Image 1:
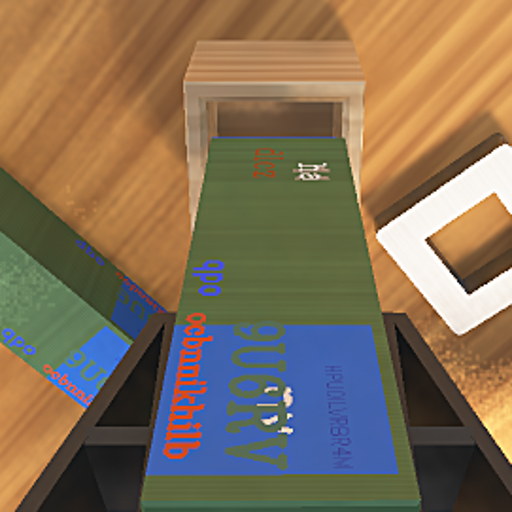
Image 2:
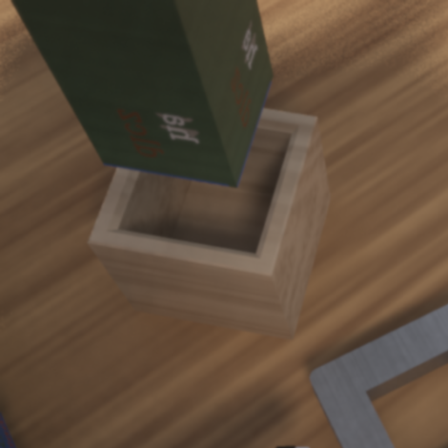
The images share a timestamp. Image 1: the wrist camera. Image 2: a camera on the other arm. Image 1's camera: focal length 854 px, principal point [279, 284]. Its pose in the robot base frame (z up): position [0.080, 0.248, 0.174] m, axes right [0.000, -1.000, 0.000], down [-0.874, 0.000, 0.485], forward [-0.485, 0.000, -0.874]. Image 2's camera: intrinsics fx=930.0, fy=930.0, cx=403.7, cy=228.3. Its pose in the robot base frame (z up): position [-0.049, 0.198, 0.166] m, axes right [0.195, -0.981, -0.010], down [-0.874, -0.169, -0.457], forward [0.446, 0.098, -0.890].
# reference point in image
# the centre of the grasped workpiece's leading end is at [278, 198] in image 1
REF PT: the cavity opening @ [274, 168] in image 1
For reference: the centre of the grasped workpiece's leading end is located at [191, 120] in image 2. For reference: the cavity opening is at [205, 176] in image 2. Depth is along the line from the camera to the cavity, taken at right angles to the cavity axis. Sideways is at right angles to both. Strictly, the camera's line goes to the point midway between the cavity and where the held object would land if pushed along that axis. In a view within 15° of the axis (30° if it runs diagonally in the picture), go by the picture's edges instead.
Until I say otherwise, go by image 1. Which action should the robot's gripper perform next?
It's lined up and straight, so guide it straight in.
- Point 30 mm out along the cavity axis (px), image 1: [273, 240]
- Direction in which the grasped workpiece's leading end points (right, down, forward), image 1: [0.00, -0.48, 0.87]
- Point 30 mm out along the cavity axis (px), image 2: [164, 70]
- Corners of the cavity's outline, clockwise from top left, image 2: [160, 108], [291, 129], [254, 250], [115, 226]
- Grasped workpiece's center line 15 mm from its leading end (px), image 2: [169, 61]
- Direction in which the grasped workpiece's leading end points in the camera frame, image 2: [0.01, 0.46, 0.89]
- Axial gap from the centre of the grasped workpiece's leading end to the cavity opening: 16 mm
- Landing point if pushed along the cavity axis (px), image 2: [211, 172]
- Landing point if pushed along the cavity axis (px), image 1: [278, 163]
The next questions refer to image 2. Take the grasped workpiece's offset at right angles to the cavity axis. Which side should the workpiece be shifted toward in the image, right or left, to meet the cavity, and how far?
Left, 1 mm
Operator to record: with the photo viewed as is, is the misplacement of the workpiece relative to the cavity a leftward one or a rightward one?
Rightward
